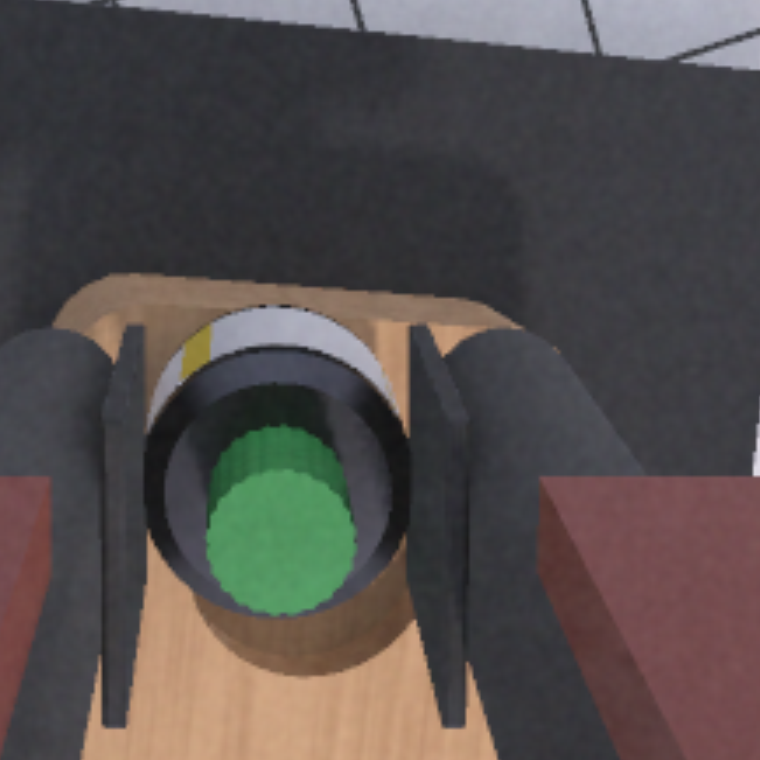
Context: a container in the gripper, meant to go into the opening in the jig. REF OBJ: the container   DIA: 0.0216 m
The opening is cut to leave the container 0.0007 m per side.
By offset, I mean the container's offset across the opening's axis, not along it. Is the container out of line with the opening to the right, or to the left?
left
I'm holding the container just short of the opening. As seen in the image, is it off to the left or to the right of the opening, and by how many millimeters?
To the left, 4.0 mm
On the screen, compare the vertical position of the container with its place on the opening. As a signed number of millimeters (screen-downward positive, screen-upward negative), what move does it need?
+12.8 mm
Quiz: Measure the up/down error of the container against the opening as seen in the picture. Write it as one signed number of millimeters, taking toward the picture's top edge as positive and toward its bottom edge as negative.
+12.8 mm
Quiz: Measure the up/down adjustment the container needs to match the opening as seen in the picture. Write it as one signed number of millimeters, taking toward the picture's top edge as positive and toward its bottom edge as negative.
-12.8 mm
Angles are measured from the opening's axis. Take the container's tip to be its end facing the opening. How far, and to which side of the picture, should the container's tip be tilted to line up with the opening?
9.7° to the left
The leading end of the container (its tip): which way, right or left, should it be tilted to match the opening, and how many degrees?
Left, 9.7°
